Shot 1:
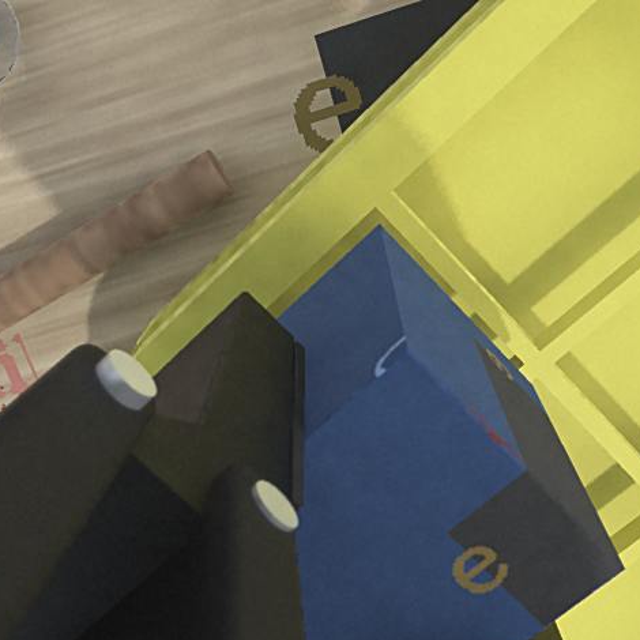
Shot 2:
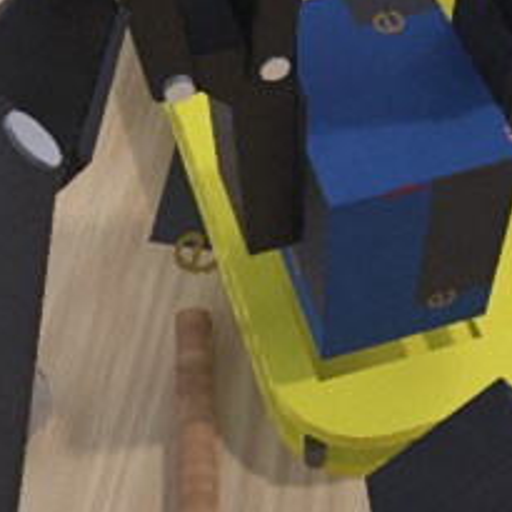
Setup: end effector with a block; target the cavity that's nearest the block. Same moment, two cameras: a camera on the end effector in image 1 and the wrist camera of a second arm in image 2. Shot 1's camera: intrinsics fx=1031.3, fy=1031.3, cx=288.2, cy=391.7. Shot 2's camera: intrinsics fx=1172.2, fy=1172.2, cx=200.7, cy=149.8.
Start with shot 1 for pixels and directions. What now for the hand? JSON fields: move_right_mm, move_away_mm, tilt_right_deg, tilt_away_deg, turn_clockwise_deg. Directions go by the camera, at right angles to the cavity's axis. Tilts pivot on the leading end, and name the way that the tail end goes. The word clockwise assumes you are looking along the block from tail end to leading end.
{"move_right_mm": -0.1, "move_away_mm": -0.1, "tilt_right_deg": 1, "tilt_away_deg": 0, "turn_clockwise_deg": 0}
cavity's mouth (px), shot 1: [341, 385]
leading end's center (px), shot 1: [343, 404]
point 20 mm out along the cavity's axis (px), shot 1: [344, 435]
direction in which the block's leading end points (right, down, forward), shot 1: [0.03, -0.38, 0.92]
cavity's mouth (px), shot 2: [360, 265]
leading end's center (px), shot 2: [363, 245]
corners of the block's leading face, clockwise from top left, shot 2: [252, 180], [399, 142], [485, 316], [321, 362]
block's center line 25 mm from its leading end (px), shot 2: [369, 177]
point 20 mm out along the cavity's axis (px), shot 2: [365, 214]
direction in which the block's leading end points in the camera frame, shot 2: [0.06, 0.61, 0.79]
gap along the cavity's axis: 8 mm
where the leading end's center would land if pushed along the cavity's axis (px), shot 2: [361, 265]
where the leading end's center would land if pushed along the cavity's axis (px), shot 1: [342, 385]
